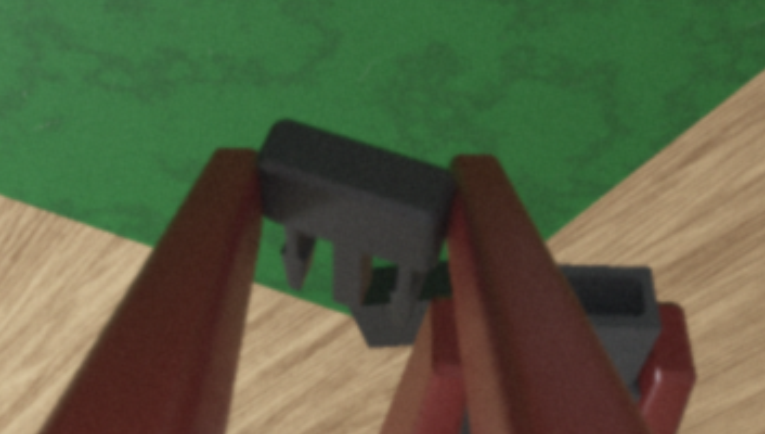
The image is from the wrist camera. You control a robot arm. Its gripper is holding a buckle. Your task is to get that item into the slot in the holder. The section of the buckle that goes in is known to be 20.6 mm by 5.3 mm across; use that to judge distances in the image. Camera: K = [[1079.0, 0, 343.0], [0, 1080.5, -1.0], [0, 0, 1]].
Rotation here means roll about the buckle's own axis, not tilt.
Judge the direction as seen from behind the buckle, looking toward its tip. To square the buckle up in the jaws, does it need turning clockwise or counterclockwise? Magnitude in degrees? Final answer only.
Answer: 19 degrees counterclockwise
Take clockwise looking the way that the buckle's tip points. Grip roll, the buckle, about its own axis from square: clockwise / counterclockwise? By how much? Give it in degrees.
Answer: 19 degrees clockwise
